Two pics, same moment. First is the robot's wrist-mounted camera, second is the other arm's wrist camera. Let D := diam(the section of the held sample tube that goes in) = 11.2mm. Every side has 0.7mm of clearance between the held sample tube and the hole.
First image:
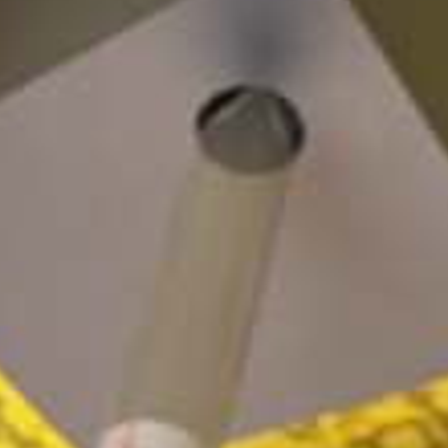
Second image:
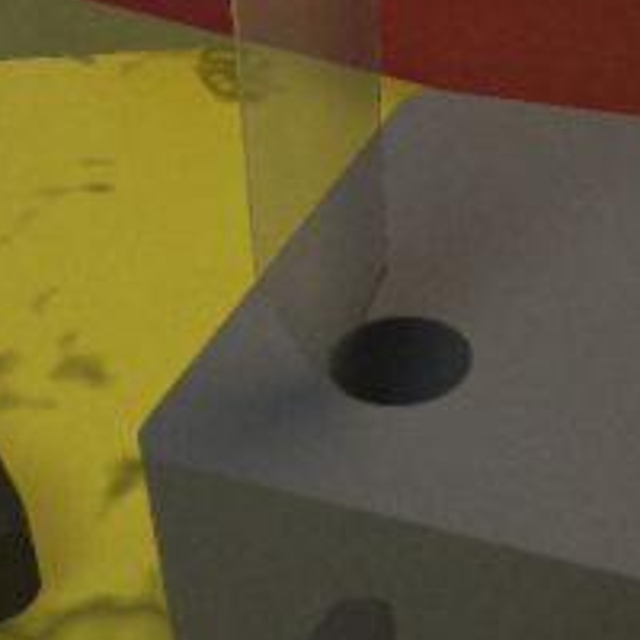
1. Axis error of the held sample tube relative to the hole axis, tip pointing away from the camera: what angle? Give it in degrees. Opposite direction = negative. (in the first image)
-3

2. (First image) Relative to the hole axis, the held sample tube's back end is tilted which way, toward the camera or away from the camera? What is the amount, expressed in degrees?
3 degrees away

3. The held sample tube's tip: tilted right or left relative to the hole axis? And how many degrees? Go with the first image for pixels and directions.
1 degree right

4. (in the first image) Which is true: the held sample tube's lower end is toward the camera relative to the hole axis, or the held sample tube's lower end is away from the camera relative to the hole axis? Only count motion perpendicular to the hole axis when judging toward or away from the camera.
toward

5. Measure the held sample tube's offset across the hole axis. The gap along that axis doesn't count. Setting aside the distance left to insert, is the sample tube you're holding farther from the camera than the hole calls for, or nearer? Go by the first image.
Nearer
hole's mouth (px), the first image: (249, 131)
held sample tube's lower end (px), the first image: (259, 95)
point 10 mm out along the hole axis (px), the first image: (234, 189)
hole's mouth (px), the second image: (400, 359)
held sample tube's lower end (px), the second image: (326, 363)
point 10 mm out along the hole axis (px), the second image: (390, 263)
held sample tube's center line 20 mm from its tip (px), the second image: (314, 161)
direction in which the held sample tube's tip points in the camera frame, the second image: [0.06, 0.92, 0.40]
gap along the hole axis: 2 mm
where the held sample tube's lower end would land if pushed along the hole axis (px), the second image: (329, 383)
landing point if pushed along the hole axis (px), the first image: (261, 84)
